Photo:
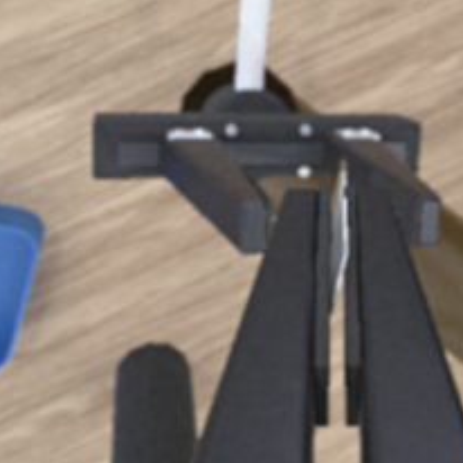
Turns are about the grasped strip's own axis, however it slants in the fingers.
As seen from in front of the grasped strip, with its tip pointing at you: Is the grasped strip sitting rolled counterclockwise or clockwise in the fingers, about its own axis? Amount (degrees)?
12° counterclockwise
